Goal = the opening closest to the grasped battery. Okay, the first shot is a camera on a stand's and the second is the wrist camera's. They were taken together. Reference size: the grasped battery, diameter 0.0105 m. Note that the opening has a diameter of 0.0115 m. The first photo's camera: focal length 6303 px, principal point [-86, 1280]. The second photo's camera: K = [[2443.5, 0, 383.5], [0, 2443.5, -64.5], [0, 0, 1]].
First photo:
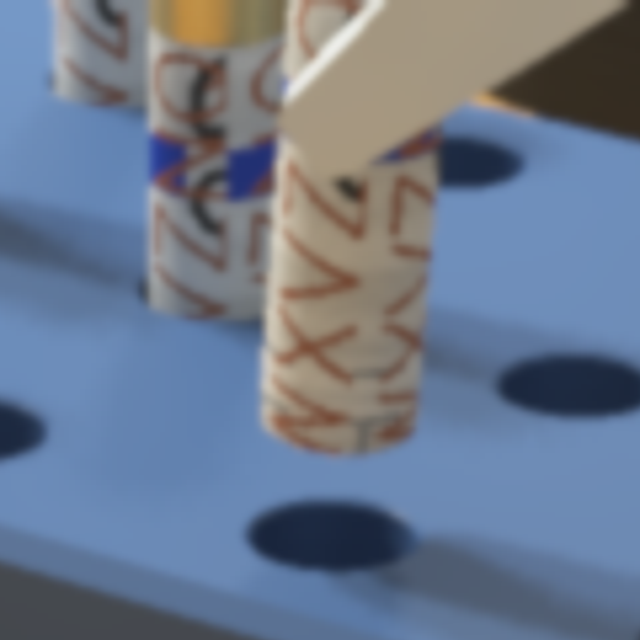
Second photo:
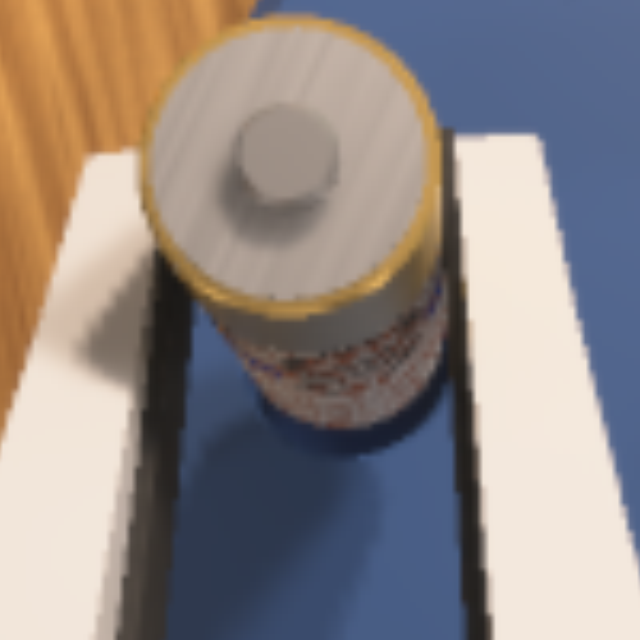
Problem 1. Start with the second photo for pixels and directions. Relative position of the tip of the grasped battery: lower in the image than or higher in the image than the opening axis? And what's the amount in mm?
Lower, 0.2 mm
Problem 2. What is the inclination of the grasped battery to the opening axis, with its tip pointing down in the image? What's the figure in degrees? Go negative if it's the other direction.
-3
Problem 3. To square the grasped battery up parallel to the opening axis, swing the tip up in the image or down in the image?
Down
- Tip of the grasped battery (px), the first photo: [337, 426]
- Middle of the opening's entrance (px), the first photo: [333, 534]
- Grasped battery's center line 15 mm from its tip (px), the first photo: [354, 217]
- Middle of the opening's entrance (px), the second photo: [346, 349]
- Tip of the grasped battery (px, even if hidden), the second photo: [342, 325]
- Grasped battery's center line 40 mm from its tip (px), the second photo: [295, 182]
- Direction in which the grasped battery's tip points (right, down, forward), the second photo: [0.03, 0.28, 0.96]
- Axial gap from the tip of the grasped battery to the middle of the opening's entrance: 7.9 mm
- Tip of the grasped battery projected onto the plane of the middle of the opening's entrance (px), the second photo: [348, 351]
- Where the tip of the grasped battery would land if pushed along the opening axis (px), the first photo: [336, 534]
